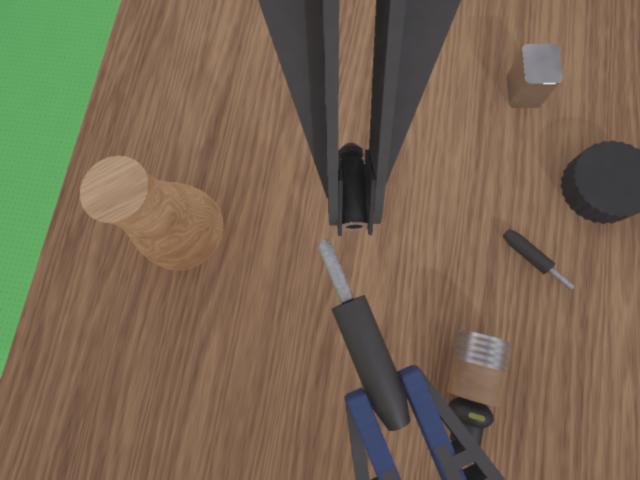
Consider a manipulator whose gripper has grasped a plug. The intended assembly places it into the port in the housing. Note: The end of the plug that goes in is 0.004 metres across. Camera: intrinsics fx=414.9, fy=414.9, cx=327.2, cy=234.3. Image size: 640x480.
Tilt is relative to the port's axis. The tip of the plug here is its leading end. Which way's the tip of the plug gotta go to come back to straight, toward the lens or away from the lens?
Away
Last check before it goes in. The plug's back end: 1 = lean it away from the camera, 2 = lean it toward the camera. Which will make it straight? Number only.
2
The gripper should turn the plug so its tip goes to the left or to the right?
So the tip goes to the right.
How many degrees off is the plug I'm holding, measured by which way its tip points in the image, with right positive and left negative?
-20°
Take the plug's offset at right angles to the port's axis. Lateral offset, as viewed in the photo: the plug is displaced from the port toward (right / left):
Left
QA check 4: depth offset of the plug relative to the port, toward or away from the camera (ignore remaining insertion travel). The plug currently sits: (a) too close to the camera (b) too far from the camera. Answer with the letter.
b
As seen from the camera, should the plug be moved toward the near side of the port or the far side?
near
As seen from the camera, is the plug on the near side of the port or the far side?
far
